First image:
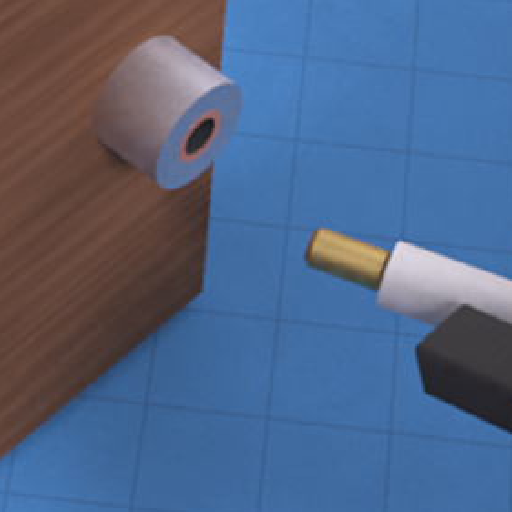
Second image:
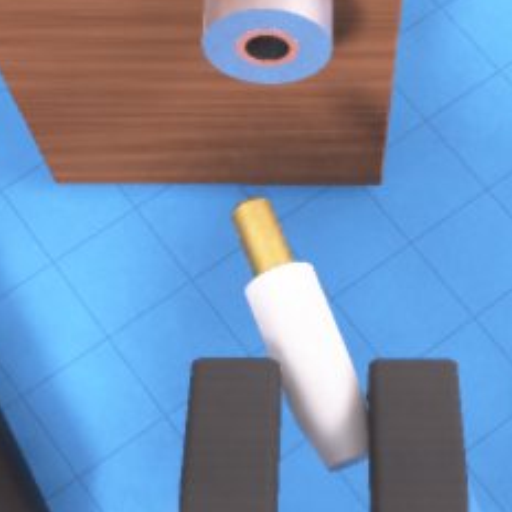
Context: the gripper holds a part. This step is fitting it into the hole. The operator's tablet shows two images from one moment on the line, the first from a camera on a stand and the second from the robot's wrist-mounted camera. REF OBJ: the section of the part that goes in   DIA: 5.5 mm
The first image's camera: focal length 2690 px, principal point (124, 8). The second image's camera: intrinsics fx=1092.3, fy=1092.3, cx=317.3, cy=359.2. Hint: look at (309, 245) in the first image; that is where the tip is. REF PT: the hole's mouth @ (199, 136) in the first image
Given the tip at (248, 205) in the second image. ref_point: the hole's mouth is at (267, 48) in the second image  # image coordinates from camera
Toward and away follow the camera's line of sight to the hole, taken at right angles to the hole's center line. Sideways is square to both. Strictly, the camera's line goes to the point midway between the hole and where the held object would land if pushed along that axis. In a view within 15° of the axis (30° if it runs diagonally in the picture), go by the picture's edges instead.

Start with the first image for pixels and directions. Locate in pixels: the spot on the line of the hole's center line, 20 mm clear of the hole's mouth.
(311, 219)
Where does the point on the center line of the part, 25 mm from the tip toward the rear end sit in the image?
(491, 310)
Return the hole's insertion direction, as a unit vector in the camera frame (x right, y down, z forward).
[-0.72, -0.52, 0.46]
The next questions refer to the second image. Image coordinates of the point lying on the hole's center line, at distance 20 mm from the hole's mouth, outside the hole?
(264, 185)
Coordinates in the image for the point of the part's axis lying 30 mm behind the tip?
(334, 419)
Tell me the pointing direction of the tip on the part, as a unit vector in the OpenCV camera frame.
[-0.36, -0.89, 0.27]
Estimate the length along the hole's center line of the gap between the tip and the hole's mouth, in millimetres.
22 mm
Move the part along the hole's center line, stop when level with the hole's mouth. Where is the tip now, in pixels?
(252, 57)
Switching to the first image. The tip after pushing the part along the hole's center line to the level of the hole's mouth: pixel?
(188, 154)
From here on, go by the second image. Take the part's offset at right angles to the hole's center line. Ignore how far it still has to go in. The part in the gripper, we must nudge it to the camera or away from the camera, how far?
To the camera, 2 mm.
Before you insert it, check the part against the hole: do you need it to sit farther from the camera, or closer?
Closer
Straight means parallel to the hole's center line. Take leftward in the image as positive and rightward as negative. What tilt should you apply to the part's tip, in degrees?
-21°
